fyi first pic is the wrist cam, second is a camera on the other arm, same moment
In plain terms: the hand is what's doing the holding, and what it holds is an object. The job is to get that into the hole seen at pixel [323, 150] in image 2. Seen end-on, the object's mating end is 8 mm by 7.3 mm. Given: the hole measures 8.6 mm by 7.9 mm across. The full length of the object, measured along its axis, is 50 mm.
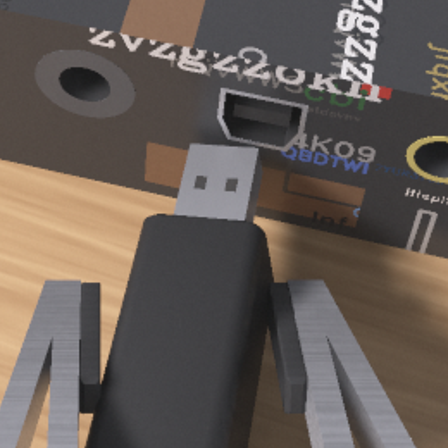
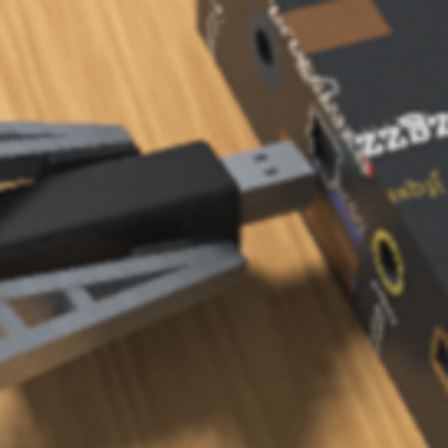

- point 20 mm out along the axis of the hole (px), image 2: (183, 188)
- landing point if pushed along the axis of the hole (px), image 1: (230, 157)
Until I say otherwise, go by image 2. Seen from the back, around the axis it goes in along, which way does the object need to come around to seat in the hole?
Clockwise
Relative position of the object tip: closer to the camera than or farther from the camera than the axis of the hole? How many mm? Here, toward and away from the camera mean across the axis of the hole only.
farther, 8 mm
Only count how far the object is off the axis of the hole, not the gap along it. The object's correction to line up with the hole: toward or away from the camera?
Toward
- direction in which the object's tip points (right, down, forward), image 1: [0.24, -0.66, 0.72]
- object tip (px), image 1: (228, 164)
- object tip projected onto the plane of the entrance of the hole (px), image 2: (310, 174)
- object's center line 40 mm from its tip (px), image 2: (24, 248)
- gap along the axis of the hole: 1 mm
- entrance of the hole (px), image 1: (260, 121)
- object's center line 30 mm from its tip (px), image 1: (178, 398)
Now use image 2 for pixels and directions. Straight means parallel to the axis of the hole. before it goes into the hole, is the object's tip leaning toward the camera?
no
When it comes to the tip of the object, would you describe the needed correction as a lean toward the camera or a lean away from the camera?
Toward
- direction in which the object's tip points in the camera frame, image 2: [0.90, -0.24, 0.36]
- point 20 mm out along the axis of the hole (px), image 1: (228, 274)
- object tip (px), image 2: (303, 176)
